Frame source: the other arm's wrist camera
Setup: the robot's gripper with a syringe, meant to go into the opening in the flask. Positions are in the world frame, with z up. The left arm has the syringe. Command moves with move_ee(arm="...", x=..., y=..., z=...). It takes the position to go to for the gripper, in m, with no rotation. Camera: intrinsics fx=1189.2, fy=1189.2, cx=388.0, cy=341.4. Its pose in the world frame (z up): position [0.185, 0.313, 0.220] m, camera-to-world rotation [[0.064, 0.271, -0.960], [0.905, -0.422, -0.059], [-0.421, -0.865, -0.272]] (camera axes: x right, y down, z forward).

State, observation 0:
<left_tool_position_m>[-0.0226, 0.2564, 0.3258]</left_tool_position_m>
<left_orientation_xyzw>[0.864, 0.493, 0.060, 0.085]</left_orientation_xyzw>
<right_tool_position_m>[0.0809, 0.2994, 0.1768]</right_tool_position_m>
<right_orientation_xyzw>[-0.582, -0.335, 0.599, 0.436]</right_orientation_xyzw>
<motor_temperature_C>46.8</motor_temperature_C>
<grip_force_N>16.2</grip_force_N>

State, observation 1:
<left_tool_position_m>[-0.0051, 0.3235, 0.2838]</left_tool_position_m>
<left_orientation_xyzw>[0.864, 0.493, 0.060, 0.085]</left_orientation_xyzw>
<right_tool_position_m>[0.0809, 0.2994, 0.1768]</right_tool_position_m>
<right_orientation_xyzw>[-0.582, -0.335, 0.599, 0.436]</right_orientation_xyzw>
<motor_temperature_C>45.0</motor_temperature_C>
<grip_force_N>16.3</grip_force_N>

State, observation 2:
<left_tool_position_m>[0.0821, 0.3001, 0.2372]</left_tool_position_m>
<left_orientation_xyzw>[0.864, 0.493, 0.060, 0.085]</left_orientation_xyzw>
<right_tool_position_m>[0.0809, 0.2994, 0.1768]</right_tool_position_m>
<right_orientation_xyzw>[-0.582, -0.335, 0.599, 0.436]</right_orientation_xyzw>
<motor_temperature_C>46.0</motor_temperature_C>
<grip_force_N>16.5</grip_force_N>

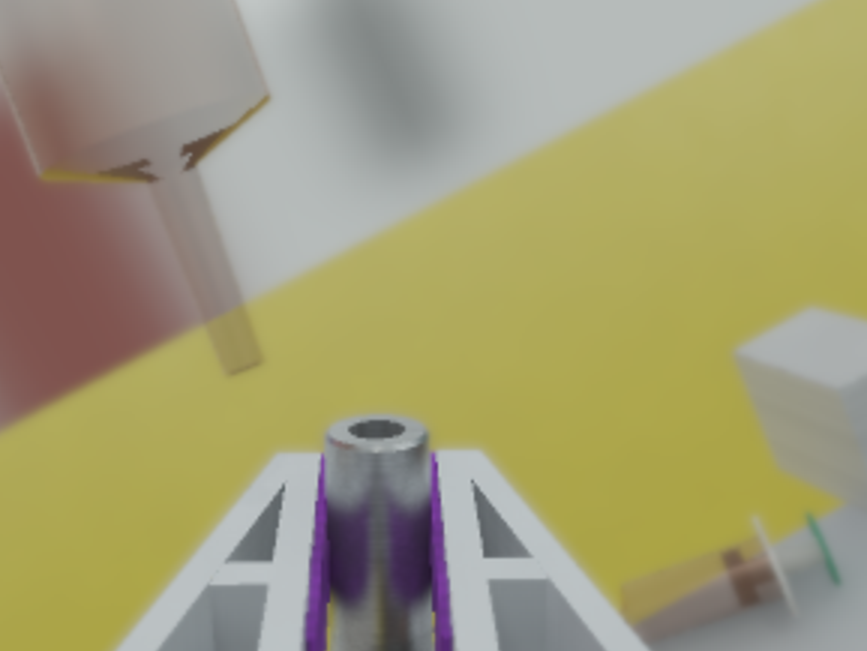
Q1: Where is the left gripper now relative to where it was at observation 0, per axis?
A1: [0.1047, 0.0437, -0.0886]

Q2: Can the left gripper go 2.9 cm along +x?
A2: move_ee(arm="left", x=0.1111, y=0.3001, z=0.2372)

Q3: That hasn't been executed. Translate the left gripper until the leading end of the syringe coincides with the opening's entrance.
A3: move_ee(arm="left", x=0.0802, y=0.3074, z=0.2270)
